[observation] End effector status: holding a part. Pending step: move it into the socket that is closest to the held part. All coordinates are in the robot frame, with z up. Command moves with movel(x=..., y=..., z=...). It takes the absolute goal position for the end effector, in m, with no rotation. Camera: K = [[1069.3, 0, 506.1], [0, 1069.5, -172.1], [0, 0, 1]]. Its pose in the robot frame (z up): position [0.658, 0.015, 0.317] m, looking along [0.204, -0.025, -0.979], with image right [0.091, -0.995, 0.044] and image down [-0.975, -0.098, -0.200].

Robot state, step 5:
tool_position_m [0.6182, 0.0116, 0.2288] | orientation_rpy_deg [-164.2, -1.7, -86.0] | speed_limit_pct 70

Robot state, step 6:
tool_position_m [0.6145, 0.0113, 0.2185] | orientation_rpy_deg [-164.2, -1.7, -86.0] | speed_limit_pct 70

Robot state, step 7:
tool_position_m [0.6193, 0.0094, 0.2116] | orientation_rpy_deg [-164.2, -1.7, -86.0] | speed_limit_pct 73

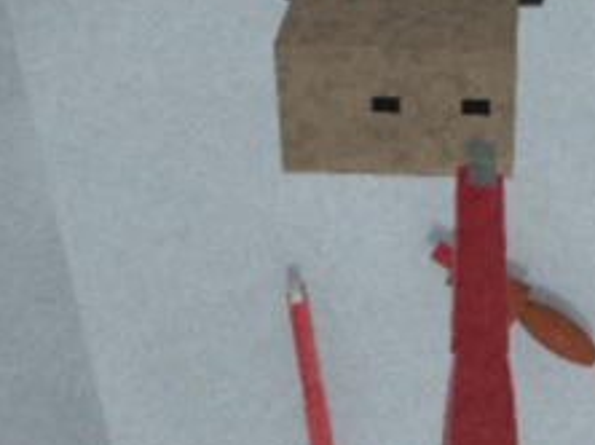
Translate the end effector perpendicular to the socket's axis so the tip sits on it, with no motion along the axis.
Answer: movel(x=0.6183, y=0.0102, z=0.2109)
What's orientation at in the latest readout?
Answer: [-164.2, -1.7, -86.0]
